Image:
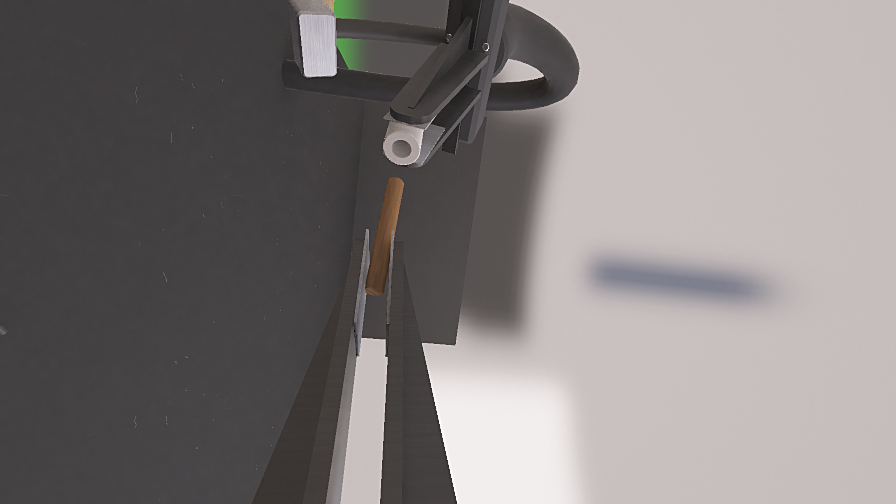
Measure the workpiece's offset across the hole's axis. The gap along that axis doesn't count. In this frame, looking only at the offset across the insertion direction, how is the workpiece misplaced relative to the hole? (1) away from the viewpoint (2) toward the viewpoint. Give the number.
1

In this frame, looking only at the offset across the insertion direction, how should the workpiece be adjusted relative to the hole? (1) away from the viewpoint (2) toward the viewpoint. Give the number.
2

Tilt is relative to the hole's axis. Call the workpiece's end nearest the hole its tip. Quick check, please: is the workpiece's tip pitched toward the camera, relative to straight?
Yes

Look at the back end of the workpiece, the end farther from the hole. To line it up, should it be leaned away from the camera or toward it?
Toward it

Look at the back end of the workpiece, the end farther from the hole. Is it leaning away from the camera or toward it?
Away
